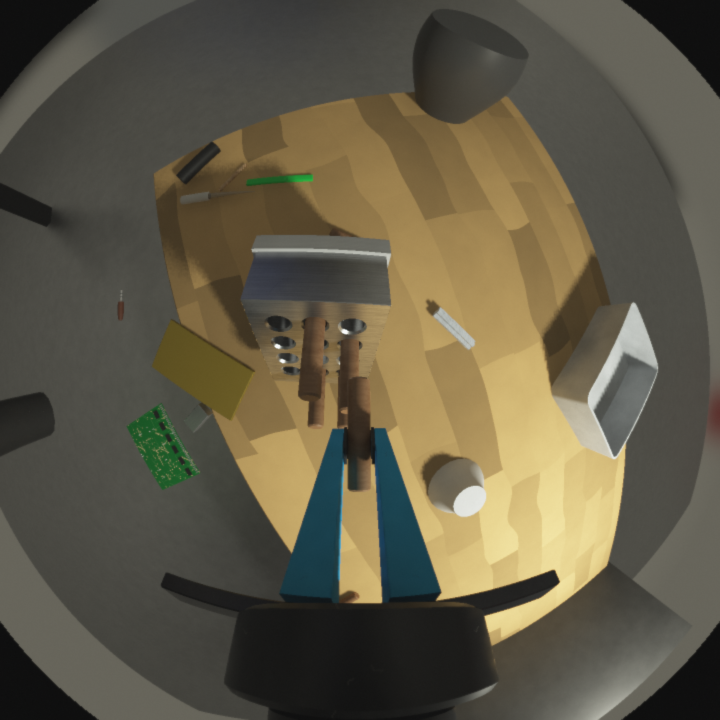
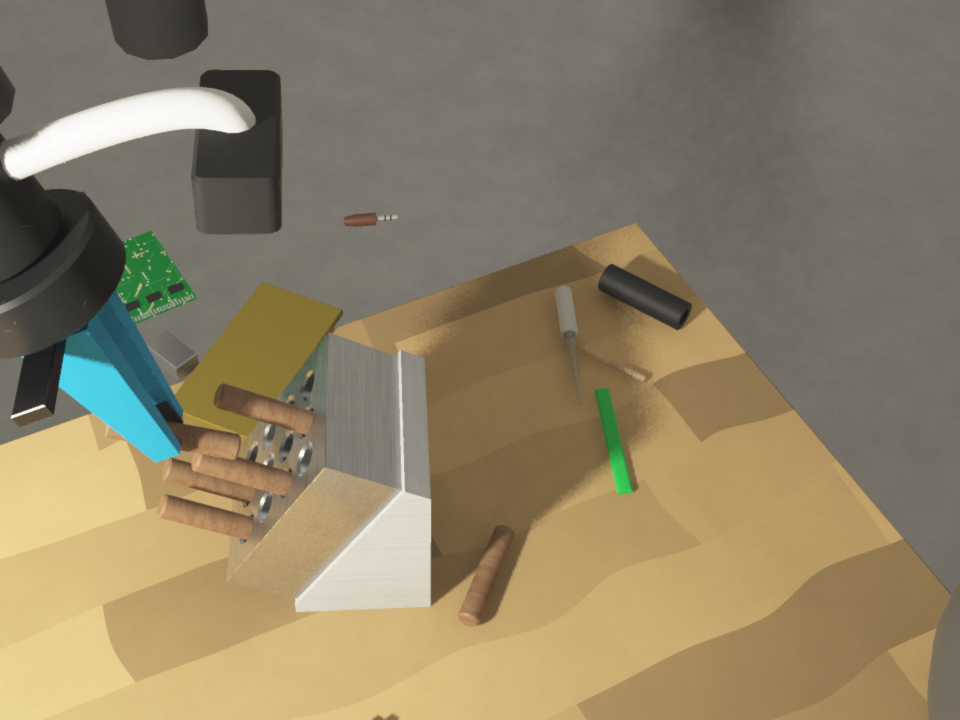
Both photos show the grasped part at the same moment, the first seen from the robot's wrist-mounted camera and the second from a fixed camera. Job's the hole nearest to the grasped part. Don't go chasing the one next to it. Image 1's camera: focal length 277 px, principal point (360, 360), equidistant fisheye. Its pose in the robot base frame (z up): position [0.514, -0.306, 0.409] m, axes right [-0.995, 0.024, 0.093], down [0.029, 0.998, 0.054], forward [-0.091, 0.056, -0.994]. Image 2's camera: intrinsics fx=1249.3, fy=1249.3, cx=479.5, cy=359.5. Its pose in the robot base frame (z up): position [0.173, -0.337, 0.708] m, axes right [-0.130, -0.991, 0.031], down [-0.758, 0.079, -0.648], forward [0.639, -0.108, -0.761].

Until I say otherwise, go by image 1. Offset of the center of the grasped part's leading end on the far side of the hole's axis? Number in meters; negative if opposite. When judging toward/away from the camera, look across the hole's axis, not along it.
0.0010
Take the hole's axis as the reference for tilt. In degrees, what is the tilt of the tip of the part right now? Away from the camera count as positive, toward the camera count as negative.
-9°
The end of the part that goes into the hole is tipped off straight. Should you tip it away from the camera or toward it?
away
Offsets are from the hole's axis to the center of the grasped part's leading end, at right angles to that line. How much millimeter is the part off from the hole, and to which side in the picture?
3.4 mm to the right
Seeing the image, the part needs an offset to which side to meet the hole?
The left
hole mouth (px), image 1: (352, 326)
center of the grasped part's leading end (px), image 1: (358, 378)
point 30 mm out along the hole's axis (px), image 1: (352, 376)
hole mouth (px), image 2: (304, 459)
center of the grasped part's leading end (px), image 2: (238, 447)
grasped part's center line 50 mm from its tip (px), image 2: (120, 426)
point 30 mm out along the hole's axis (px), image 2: (241, 440)
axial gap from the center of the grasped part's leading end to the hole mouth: 0.0310 m
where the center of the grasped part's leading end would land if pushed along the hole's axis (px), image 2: (303, 466)
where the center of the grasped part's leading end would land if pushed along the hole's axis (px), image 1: (358, 327)
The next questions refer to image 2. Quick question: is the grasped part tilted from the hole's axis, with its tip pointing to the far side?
no
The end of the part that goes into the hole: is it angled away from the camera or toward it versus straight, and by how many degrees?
Toward the camera, 7°
